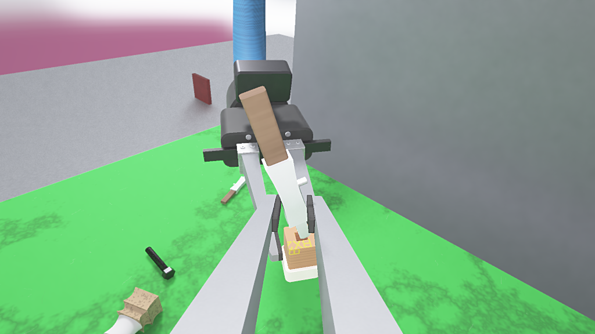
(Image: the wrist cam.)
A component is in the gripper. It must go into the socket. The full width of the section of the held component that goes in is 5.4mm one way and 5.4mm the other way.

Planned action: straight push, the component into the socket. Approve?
Not yet. Swing the component's tail end 15 degrees right and 7 degrees farther from the camera, pivoting on its tip. Turn it 5 degrees clockwise, as seen from its tail end. Move the component 2.0 mm left and 3.6 mm farther from the camera. Then slide it straight in.
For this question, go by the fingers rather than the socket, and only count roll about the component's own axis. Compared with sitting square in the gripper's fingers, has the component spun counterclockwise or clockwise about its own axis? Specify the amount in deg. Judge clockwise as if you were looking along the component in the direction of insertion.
Can't tell exactly from this view: probably between 8 degrees counterclockwise and 38 degrees counterclockwise. A closer look or another angle would help.
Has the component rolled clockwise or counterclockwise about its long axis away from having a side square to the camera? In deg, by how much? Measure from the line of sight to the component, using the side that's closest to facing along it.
Can't tell exactly from this view: probably between 2 degrees clockwise and 28 degrees counterclockwise. A closer look or another angle would help.
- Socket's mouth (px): (301, 236)
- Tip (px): (305, 235)
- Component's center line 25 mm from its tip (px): (292, 202)
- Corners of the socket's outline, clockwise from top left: (294, 232), (305, 231), (308, 239), (296, 241)
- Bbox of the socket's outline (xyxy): [294, 231, 308, 241]
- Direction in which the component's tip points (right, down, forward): [0.24, 0.74, 0.63]
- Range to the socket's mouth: 16.6 cm
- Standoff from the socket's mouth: 4.3 mm
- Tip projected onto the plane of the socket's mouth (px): (304, 241)
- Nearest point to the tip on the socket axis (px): (301, 230)
